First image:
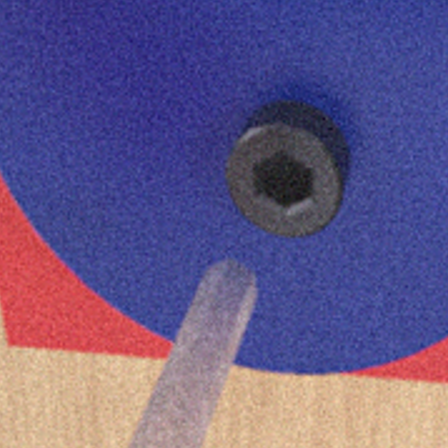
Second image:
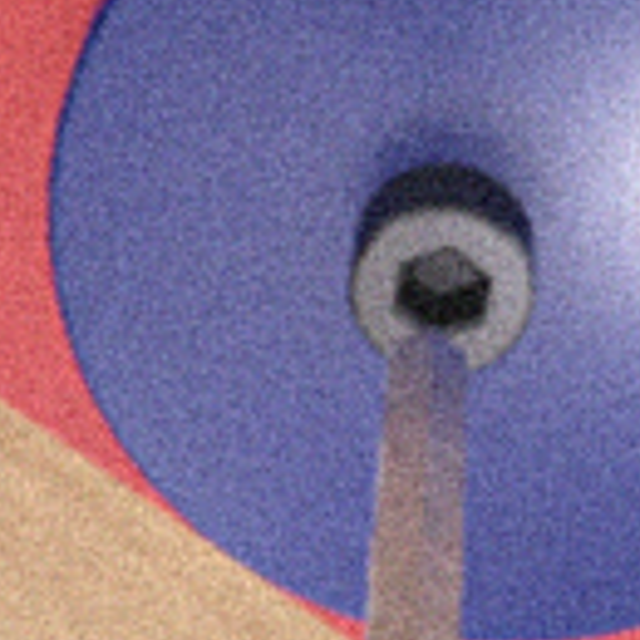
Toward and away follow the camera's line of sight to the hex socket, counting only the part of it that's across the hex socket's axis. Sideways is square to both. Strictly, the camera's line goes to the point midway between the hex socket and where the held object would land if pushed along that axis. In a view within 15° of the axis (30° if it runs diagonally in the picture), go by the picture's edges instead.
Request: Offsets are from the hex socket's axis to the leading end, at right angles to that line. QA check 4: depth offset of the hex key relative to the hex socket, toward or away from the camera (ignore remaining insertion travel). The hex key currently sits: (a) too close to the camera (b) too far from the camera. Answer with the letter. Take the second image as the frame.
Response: a
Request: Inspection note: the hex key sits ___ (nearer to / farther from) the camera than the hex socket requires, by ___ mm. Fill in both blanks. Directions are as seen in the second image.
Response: Nearer to, 3.5 mm
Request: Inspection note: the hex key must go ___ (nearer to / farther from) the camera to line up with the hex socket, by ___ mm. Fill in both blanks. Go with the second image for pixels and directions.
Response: Farther from, 3.5 mm
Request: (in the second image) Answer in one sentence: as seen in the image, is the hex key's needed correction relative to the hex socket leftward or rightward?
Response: Its needed correction is rightward.
